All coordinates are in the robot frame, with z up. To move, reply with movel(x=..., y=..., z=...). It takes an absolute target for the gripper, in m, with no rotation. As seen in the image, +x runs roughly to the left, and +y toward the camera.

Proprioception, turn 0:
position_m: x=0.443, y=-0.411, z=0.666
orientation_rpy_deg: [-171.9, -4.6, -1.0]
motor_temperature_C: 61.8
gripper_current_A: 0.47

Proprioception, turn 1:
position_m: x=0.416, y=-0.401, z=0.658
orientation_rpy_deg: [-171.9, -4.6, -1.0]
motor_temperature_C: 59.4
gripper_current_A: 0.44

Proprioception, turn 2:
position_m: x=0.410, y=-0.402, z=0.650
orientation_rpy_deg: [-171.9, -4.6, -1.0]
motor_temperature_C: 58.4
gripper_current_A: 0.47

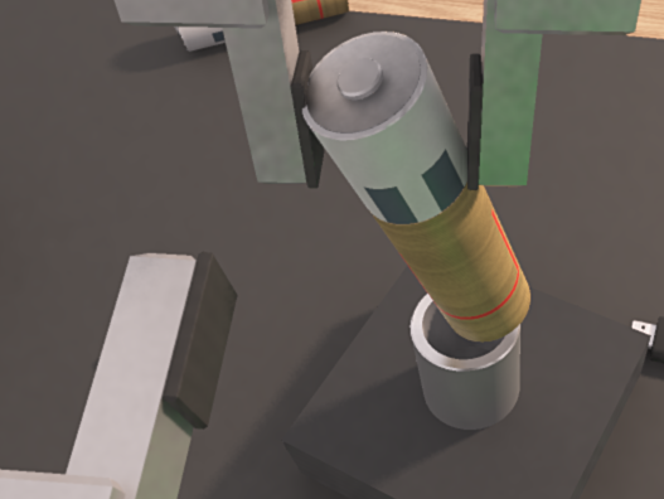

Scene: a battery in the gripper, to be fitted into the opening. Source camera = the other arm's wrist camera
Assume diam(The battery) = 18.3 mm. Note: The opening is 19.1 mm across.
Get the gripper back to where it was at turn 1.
movel(x=0.416, y=-0.401, z=0.658)
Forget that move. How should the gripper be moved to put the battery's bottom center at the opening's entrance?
movel(x=0.415, y=-0.403, z=0.641)
